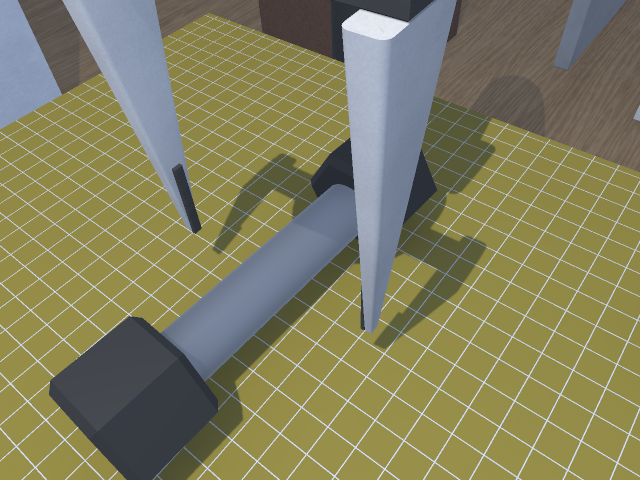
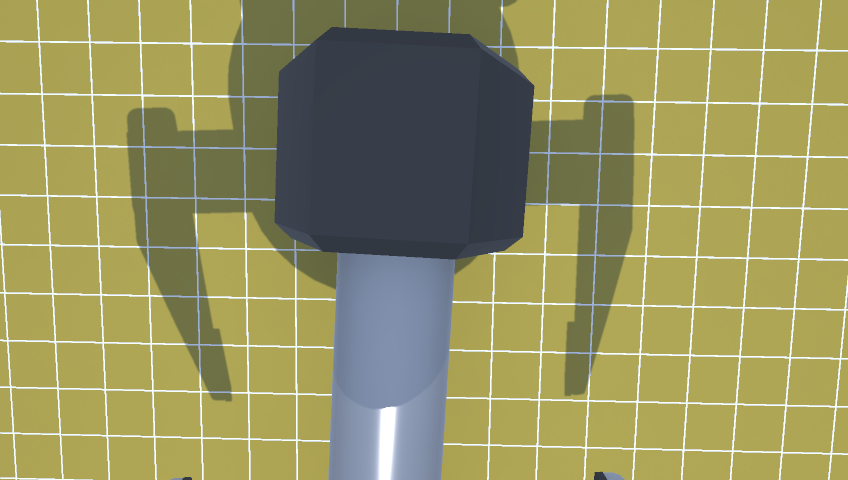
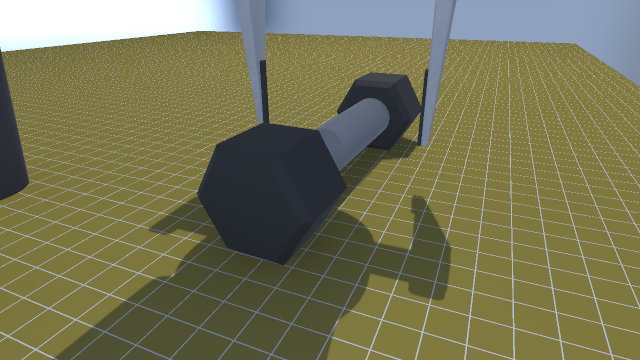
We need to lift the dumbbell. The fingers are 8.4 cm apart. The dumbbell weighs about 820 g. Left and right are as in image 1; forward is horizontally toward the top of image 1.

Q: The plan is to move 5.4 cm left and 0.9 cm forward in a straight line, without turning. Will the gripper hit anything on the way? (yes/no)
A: yes
